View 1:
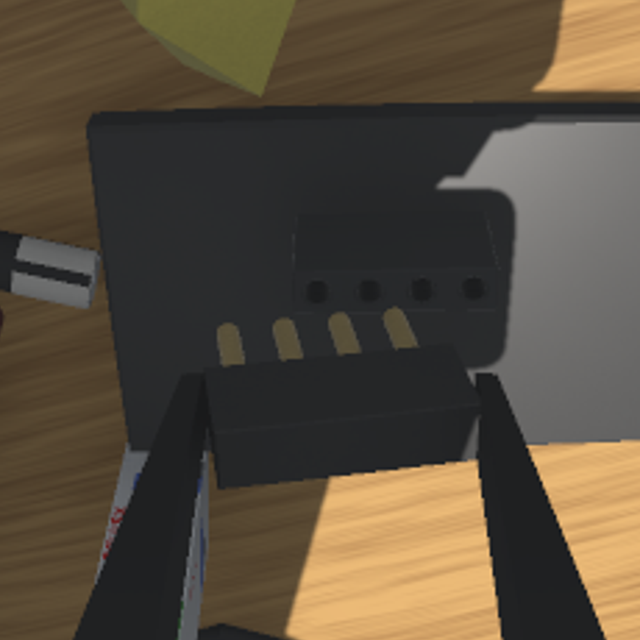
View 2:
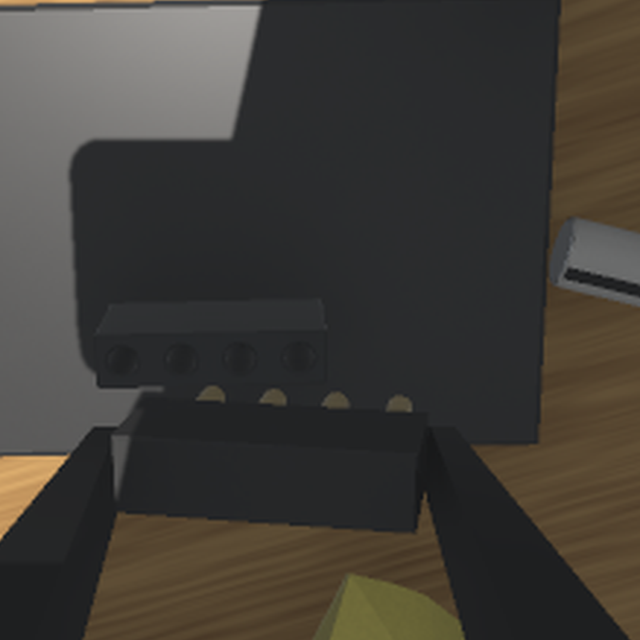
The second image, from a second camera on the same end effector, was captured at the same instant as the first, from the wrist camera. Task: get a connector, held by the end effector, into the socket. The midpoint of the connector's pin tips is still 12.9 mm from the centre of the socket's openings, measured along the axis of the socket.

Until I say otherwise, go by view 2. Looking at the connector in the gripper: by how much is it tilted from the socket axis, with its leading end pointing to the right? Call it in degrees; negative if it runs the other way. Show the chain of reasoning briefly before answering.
Leading end at (305, 402)
20 mm back along its center line: (277, 455)
If it were straight, that would be at (309, 454)
The difference has a component of 32.0 px to the left
At about 8.88 px/mm, that's 32.0 / 8.88 = 3.6 mm
Its back end leans asin(3.6 / 20) = 10° that way, so its leading end points to the right
So: 10
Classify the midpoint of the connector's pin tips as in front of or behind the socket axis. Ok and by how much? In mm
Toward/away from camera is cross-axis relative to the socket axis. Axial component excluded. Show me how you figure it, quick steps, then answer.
View 2: leading end at (305, 402), socket at (210, 360)
View 1: leading end at (311, 325), socket at (395, 292)
Let g be the gap along the axis, d the offset away from view 2's camera, and s the offset to the right in view 2
s ≈ 12.7 mm
In view 2 it looks 3.1 mm out along the axis: 0.27 g + 0.96 d - 0.13 s = 3.1
In view 1 it looks 3.7 mm out along the axis: 0.51 g - 0.85 d - 0.12 s = 3.7
Solving: g = 12.6 mm, d = 1.4 mm
So: Behind, 1.4 mm
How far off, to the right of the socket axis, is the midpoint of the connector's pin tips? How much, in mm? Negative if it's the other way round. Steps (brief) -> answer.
Leading end at (305, 402), socket at (210, 360)
Gap along the axis ≈ 12.9 mm
Pushed straight in, it lands at (303, 374)
Its miss has a component of 93.2 px to the right
Scale that way ≈ 7.33 px/mm
Offset = 93.2 / 7.33 = 12.7 mm
So: 12.7
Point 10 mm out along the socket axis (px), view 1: (398, 326)
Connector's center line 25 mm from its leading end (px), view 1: (343, 426)
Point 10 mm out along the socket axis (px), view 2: (207, 380)
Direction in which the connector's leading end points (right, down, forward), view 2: [0.18, -0.35, 0.92]
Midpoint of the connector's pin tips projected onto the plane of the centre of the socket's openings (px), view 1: (313, 280)
